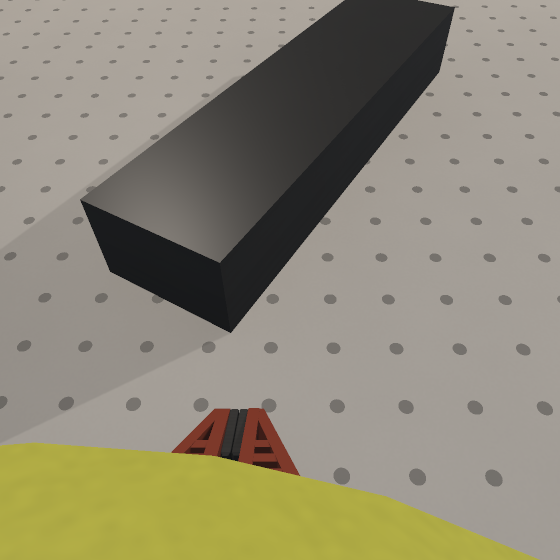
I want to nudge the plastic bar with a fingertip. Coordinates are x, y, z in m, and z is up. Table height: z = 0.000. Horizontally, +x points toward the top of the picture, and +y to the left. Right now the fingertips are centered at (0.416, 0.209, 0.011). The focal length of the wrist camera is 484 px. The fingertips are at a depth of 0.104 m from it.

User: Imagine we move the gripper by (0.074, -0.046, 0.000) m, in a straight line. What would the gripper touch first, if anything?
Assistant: Nothing

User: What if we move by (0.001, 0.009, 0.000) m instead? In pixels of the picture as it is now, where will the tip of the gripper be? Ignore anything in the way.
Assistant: (200, 416)
